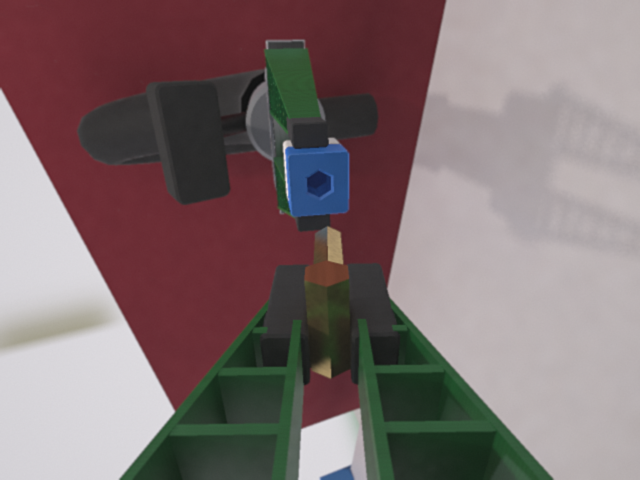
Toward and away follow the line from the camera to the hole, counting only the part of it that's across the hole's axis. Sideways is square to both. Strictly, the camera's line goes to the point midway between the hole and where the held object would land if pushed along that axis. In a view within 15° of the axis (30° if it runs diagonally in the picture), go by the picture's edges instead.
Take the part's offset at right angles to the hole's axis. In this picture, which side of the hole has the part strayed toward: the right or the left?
It has strayed toward the left.

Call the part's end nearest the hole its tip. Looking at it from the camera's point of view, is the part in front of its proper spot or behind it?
behind

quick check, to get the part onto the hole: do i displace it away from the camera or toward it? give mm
toward the camera, 10.2 mm

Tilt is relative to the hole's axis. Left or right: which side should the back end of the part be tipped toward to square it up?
Right

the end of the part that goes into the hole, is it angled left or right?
right

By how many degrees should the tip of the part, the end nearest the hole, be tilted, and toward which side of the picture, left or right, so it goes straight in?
9° to the left
